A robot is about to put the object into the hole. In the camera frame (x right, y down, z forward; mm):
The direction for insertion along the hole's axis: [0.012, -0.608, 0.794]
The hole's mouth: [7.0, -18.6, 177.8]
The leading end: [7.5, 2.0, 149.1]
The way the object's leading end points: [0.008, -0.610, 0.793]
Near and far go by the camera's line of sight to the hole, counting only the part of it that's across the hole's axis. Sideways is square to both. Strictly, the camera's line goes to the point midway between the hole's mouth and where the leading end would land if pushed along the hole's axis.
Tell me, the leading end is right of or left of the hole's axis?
right
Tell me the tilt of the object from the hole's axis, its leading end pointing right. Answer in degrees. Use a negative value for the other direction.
0
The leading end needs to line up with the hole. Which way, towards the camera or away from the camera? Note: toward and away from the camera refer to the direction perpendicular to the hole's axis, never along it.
away
